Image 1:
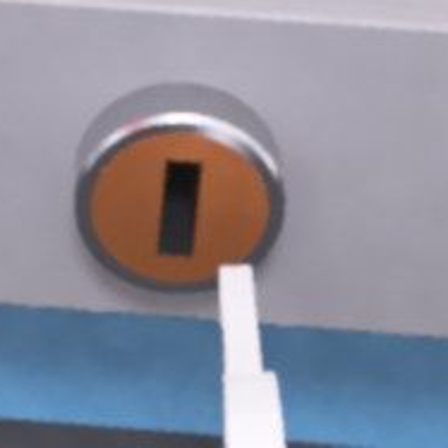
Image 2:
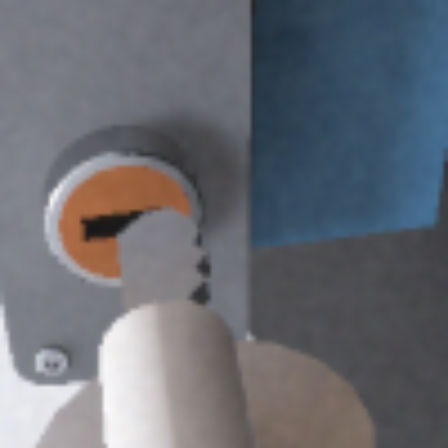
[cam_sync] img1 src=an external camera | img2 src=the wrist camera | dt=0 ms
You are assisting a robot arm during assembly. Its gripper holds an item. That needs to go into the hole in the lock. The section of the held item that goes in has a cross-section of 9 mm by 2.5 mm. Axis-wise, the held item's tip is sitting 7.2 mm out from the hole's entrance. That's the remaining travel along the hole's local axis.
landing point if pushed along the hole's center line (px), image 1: [231, 244]
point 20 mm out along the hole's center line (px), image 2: [145, 335]
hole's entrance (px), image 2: [124, 224]
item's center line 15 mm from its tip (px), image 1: [244, 400]
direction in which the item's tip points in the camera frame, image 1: [0.07, -0.38, 0.92]
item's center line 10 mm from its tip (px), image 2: [168, 277]
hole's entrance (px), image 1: [179, 208]
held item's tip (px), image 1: [235, 293]

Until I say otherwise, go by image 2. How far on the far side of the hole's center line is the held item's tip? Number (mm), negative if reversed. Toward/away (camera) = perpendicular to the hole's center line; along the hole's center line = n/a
-4.3

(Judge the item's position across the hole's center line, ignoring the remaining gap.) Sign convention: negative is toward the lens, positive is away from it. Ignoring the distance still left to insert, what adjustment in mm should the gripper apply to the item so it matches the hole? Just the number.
4.3

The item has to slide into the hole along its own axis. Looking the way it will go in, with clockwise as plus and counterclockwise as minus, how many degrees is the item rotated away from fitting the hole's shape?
-8°
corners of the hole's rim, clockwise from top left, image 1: [165, 158], [203, 161], [193, 257], [156, 254]
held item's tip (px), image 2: [159, 220]
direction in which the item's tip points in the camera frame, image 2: [-0.01, -0.71, 0.71]
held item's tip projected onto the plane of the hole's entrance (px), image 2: [151, 183]
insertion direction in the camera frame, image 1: [0.07, -0.42, 0.91]
